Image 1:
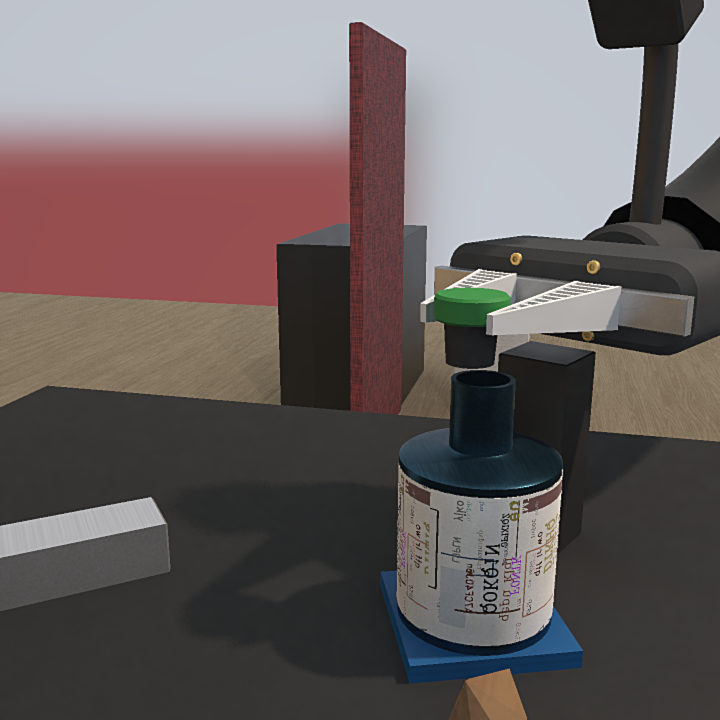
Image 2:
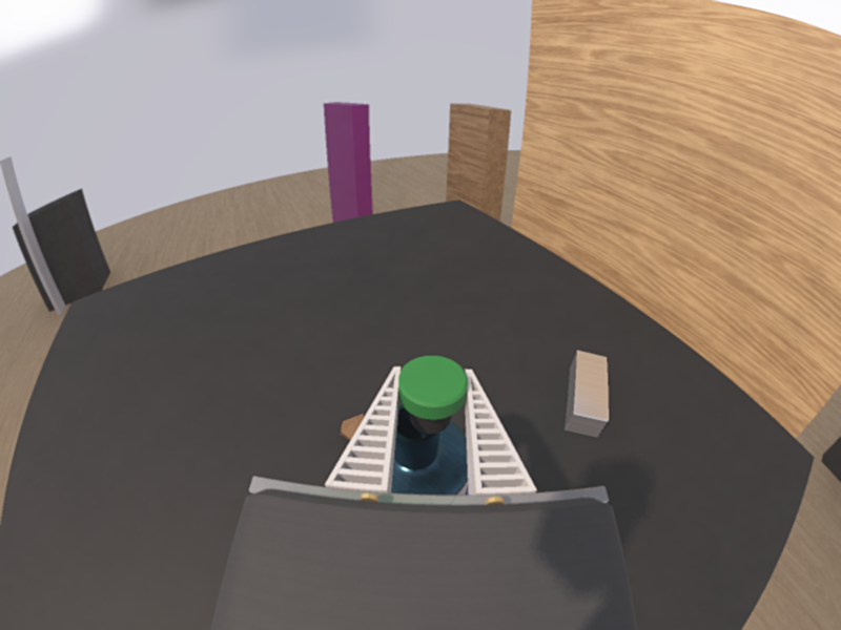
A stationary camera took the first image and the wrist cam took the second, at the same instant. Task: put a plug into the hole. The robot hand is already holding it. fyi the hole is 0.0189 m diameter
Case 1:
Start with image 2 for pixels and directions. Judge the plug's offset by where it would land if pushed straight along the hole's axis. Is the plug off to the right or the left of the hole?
It's off to the right.
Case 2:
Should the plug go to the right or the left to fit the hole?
It should go to the left.
